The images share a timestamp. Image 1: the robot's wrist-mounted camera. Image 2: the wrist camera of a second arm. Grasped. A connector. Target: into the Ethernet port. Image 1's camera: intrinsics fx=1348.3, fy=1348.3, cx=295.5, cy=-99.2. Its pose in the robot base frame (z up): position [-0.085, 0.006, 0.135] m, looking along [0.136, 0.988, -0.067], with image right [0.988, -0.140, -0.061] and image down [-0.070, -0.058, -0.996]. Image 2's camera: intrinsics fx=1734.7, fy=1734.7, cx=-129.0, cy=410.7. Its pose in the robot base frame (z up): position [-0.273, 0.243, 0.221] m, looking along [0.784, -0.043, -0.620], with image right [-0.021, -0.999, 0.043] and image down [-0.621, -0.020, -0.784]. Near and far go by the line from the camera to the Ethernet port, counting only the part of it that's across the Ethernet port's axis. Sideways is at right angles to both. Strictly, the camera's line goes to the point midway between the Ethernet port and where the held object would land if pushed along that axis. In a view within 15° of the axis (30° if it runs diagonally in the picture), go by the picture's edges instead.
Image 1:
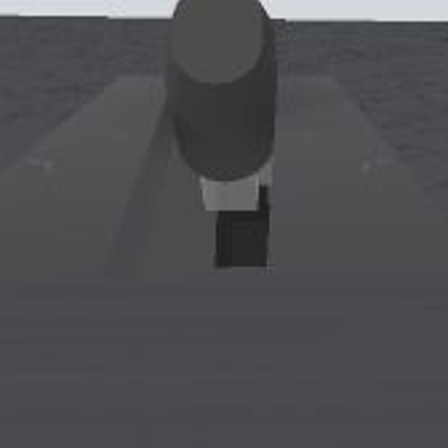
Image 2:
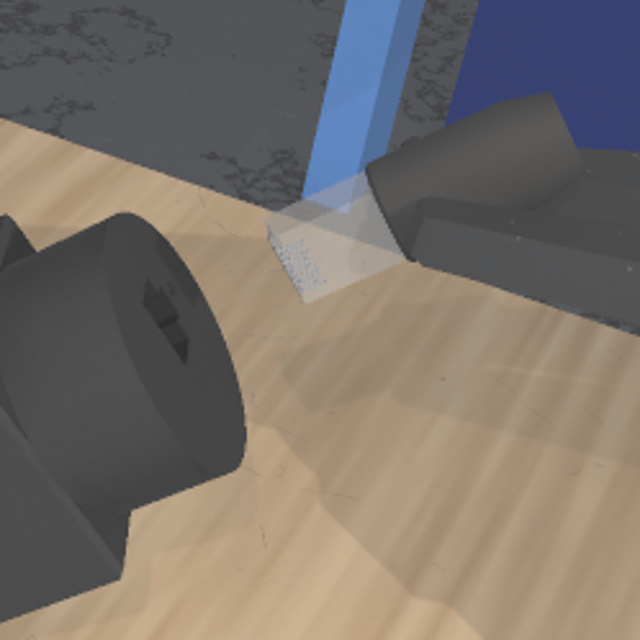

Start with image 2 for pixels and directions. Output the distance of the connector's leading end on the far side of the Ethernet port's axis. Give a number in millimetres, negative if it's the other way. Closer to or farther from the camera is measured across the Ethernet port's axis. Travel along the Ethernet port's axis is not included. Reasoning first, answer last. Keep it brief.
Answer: Image 2: tip at [284, 260], Ethernet port at [166, 321]
Image 1: tip at [232, 166], Ethernet port at [242, 224]
Let g be the gap along the axis, d the offset away from image 2's camera, and s the offset downward in image 2
s ≈ -1.1 mm
In image 2 it looks 18.1 mm out along the axis: 0.95 g + 0.33 d = 18.1
In image 1 it looks 7.1 mm out along the axis: 0.38 g - 0.71 d - 0.6 s = 7.1
Solving: g = 18.7 mm, d = 1.0 mm
Final answer: 1.0
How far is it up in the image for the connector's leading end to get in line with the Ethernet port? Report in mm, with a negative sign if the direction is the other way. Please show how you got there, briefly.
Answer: Tip at [284, 260], Ethernet port at [166, 321]
Gap along the axis ≈ 18.8 mm
Pushed straight in, it lands at [165, 313]
Its miss has a component of 7.7 px up in the image
Scale that way ≈ 6.95 px/mm
Offset = 7.7 / 6.95 = 1.1 mm
Final answer: -1.1
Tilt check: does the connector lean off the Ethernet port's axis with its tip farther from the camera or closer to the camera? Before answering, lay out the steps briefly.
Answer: If it were straight, the connector would be seen about 75° from end-on
It's seen about 82° from end-on
Its rear end leans 82 - 75 = 7° farther from the camera, so its tip points closer to the camera
Final answer: closer
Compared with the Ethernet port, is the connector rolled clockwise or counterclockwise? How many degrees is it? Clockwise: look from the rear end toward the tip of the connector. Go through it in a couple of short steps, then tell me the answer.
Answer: Across its tip, its midline runs from [265, 228] to [301, 292]
Matched to the Ethernet port, that would run from [265, 228] to [301, 292]
So it's rolled about 0°
Final answer: 0°
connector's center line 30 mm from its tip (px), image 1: [221, 69]
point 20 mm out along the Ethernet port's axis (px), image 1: [220, 167]
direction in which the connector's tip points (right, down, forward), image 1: [0.00, 0.52, 0.85]
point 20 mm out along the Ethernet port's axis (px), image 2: [293, 265]
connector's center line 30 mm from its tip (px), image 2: [495, 165]
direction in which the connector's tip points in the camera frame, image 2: [-0.84, 0.39, 0.38]
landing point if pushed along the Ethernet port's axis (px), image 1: [251, 220]
